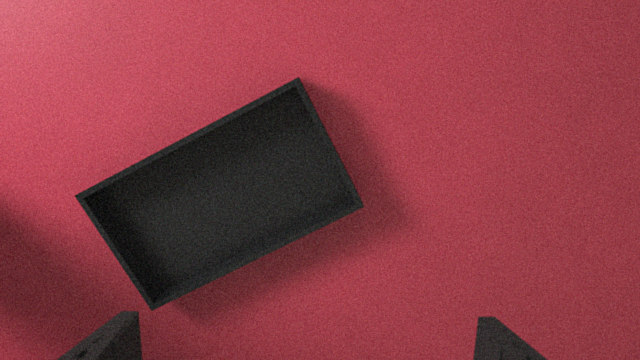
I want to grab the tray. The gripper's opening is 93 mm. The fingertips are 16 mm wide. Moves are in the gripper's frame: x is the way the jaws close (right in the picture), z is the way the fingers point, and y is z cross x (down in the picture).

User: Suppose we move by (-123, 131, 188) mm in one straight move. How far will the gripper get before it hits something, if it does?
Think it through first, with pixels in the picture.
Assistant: Path of the gripper's tip: (309, 339) to (148, 344)
Height above the table: 183 mm to -5 mm
After 252 mm, a finger hits the table at (212, 335).
Answer: About 252 mm

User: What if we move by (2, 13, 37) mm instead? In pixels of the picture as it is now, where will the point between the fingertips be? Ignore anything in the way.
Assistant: (315, 312)

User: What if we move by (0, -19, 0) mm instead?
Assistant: (310, 276)

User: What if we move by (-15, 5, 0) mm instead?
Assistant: (256, 353)

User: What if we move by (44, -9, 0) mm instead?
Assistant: (468, 311)

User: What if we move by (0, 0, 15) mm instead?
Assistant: (309, 310)

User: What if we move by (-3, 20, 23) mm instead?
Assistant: (301, 353)

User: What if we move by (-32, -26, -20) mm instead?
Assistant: (165, 283)
